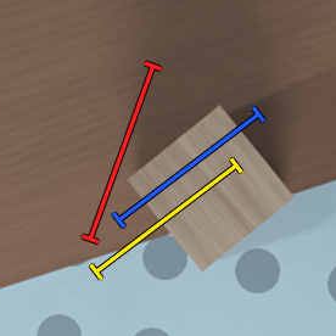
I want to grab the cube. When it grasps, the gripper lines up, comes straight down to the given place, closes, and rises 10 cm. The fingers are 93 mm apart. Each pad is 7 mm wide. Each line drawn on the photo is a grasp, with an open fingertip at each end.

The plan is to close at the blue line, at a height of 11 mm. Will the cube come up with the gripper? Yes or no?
Yes
